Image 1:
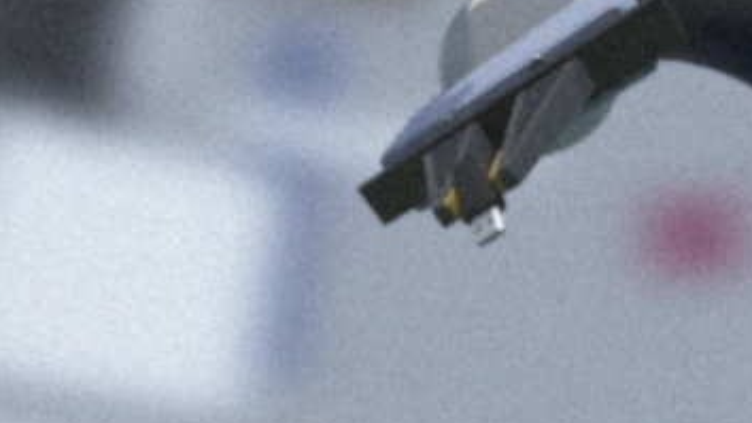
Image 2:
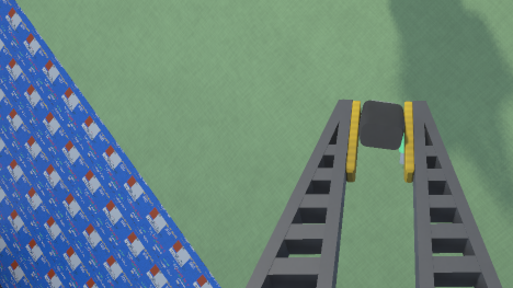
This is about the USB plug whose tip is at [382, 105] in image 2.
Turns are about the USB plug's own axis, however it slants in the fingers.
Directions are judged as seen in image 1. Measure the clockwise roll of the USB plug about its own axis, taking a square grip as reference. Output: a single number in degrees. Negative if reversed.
-6.9
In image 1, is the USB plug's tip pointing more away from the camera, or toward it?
toward
